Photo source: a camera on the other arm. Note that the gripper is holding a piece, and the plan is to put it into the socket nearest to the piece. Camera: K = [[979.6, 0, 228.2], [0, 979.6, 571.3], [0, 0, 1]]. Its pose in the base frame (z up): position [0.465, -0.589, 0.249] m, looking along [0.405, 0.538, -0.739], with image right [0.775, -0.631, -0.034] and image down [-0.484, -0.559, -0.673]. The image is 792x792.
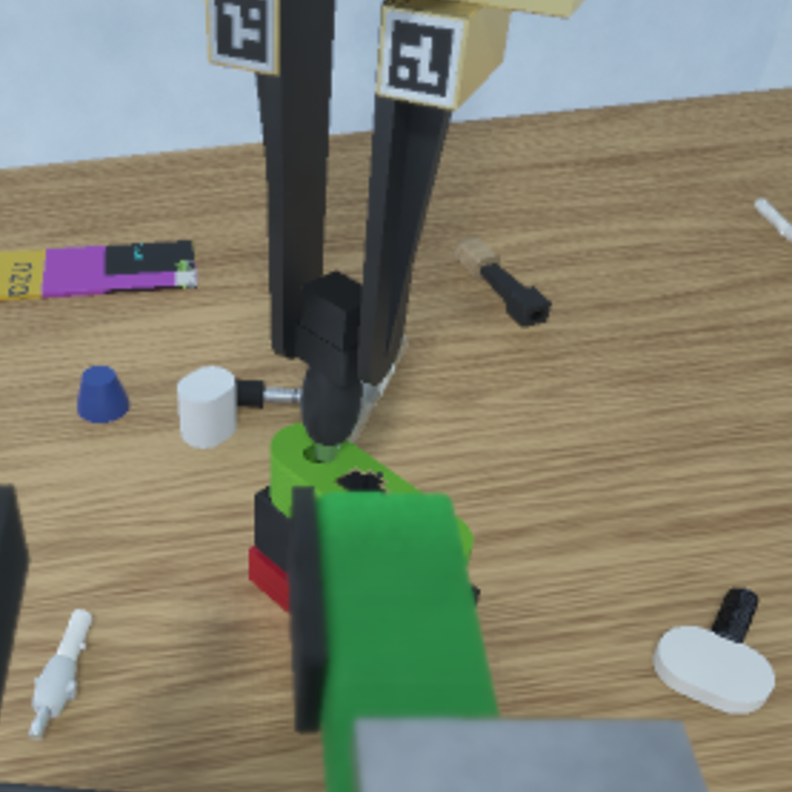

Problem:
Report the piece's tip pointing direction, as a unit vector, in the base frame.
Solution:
[-0.05, 0.00, -1.00]
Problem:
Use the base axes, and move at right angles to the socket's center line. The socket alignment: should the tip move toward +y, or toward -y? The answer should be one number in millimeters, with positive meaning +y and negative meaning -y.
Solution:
2.6
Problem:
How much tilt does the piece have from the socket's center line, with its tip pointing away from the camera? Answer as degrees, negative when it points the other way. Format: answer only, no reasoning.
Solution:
-1.9
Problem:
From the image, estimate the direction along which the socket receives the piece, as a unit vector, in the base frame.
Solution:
[0.00, 0.00, -1.00]
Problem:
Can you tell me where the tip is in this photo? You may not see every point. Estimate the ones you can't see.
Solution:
(326, 455)
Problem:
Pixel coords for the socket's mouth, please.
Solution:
(317, 453)
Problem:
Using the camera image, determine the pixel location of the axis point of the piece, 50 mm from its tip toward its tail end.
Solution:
(340, 301)
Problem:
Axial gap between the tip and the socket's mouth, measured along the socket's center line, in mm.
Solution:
0.5 mm
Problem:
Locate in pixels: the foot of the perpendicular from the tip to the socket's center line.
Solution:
(317, 452)
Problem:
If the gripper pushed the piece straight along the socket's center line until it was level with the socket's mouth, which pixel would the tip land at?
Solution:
(326, 456)
